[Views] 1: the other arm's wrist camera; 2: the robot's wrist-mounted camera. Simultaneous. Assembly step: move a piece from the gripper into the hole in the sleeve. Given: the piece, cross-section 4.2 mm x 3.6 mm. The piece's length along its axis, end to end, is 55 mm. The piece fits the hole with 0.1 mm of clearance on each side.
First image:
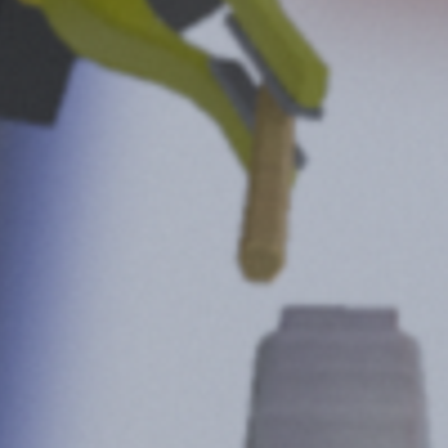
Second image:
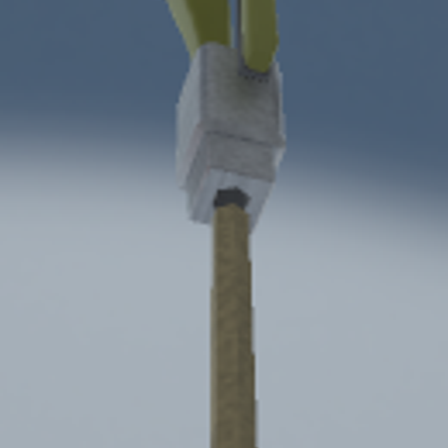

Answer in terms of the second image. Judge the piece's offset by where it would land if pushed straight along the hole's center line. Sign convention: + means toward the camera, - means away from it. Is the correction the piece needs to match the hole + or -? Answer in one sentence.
The correction is -.
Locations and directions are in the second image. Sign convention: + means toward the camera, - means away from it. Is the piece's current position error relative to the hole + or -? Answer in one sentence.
The error is +.
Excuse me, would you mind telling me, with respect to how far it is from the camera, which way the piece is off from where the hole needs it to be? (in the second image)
Too near the camera
